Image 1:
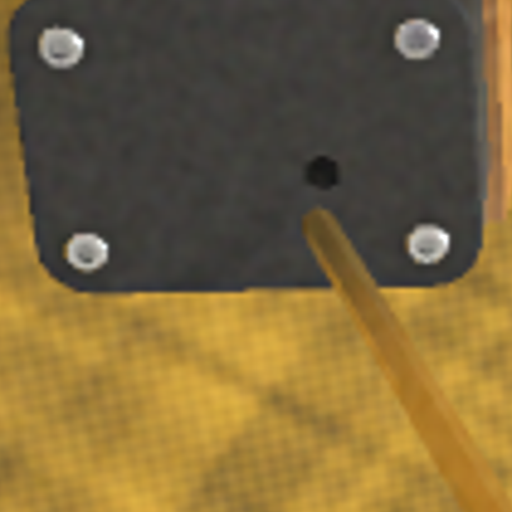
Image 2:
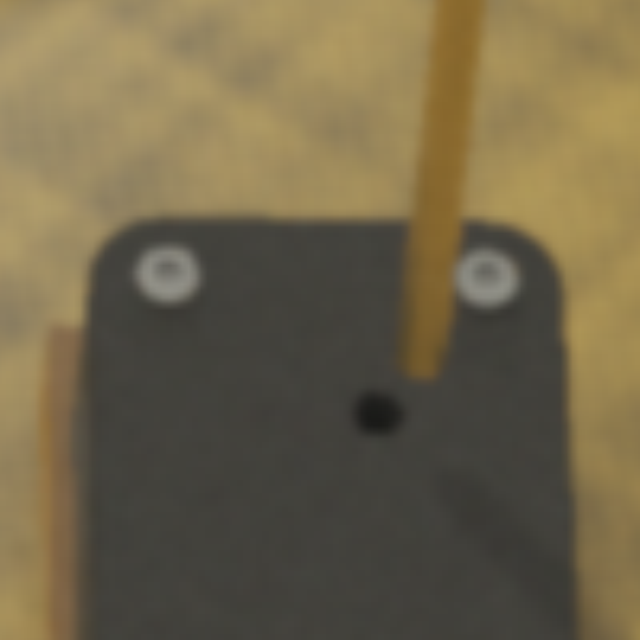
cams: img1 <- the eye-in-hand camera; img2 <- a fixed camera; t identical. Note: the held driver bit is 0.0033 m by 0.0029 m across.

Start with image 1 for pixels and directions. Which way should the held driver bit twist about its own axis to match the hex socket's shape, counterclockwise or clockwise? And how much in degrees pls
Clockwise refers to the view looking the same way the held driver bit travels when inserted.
Can't tell exactly from this view: probably between 11° clockwise and 23° counterclockwise. A closer look or another angle would help.
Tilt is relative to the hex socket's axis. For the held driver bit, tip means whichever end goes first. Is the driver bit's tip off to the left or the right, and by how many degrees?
The left, 20°
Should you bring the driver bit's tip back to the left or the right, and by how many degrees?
The right, 20°
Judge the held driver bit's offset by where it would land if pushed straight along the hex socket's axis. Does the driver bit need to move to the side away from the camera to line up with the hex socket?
No
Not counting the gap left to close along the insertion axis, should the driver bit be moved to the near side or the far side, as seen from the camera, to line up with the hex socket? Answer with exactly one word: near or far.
near
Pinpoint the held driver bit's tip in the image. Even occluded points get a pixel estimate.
(316, 222)
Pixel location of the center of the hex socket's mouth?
(322, 173)
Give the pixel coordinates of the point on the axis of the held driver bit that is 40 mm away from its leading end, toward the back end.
(445, 438)
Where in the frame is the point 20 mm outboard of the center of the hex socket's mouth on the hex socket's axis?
(294, 265)
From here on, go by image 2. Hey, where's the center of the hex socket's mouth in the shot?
(378, 414)
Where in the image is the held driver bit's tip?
(419, 366)
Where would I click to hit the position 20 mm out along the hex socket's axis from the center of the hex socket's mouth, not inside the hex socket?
(402, 269)
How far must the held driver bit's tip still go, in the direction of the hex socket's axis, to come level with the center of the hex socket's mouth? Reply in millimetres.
7 mm
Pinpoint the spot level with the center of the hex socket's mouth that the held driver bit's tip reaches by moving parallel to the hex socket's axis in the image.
(411, 413)
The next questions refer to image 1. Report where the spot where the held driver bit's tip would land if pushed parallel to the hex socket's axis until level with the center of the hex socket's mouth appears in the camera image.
(325, 193)
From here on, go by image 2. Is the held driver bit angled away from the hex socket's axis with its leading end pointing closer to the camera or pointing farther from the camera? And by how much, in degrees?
Closer, 21°
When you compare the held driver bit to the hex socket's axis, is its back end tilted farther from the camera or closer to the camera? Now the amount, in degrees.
Farther, 21°
